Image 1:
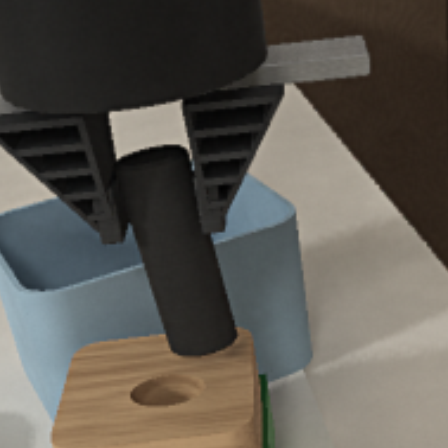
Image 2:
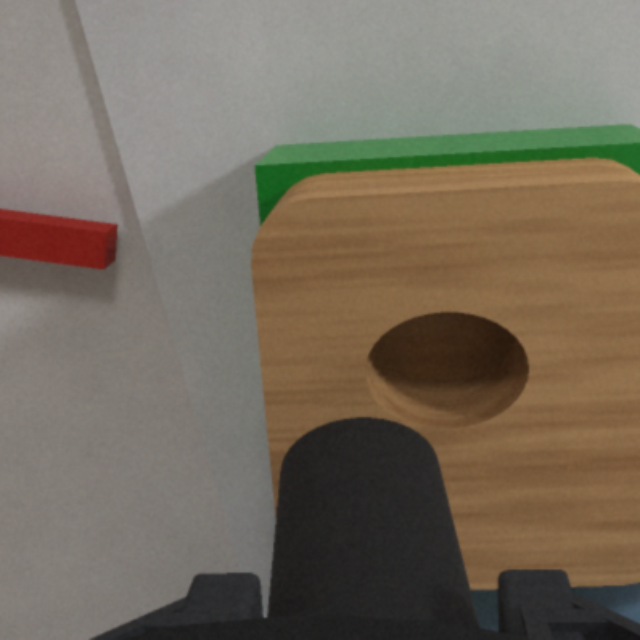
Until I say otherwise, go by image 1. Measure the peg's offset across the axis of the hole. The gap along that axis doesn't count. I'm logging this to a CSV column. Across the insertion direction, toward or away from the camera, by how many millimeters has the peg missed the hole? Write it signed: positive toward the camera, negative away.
-9.0
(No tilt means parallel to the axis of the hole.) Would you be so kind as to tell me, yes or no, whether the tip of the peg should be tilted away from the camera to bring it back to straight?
Yes
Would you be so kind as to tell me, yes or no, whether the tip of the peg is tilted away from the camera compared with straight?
No
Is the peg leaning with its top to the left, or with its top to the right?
Top to the left
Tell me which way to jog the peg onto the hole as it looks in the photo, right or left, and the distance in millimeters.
Left, 15.6 millimeters
